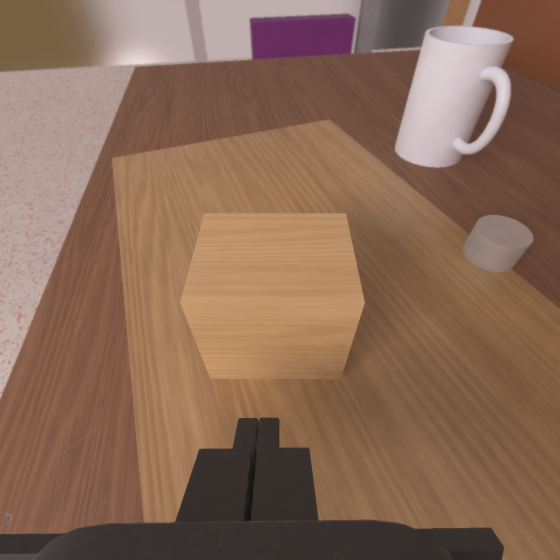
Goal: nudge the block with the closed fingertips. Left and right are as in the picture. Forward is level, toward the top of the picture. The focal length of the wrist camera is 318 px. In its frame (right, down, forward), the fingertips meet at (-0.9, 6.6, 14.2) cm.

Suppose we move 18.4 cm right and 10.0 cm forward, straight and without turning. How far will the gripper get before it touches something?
All the way

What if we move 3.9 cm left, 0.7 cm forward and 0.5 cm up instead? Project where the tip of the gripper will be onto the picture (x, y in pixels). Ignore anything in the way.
(172, 408)

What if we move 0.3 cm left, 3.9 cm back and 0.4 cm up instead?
(245, 539)

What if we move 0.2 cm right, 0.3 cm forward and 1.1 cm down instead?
(263, 428)

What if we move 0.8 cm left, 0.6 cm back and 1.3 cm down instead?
(242, 450)

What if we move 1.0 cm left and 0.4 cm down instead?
(238, 430)
